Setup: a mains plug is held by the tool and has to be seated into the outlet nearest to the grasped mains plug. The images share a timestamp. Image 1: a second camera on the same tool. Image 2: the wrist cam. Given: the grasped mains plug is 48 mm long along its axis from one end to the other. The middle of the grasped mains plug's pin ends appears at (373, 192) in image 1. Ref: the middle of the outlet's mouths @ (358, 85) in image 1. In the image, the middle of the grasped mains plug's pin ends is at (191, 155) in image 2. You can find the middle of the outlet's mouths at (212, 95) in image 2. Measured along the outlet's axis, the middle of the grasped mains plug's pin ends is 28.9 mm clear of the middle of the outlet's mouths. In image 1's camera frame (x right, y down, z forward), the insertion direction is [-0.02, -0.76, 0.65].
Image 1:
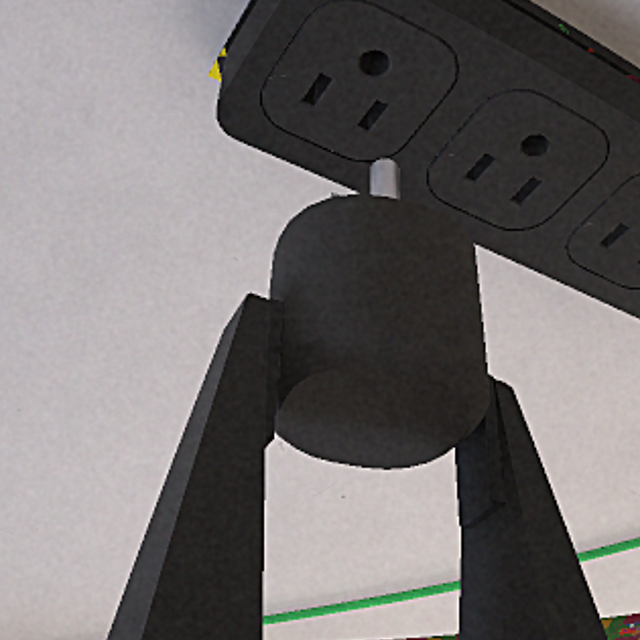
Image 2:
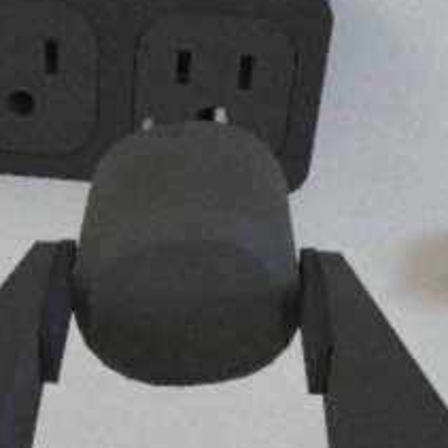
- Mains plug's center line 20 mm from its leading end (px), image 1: (373, 276)
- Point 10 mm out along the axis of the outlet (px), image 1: (359, 116)
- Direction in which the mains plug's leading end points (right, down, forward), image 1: [0.00, -0.75, 0.66]
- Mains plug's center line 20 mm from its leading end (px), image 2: (189, 212)
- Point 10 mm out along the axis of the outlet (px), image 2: (211, 115)
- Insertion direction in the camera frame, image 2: [0.07, -0.52, 0.85]
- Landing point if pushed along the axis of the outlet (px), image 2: (197, 89)
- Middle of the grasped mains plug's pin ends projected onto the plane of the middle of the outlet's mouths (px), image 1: (370, 95)
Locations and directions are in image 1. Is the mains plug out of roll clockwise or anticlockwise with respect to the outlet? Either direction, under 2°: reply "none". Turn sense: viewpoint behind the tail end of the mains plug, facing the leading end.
Anticlockwise
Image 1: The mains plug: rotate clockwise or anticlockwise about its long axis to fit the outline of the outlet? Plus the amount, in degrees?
Clockwise, 13°
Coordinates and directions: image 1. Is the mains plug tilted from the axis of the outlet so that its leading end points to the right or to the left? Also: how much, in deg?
Right, 1°
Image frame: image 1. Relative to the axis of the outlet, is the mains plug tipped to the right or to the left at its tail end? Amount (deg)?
Left, 1°
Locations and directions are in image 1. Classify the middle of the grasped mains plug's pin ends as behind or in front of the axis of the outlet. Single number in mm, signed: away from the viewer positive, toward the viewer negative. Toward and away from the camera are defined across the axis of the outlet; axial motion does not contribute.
2
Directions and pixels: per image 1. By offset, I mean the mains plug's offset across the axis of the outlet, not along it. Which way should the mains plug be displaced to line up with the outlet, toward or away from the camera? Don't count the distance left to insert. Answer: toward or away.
toward
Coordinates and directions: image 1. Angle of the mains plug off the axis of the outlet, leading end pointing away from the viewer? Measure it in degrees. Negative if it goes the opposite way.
0
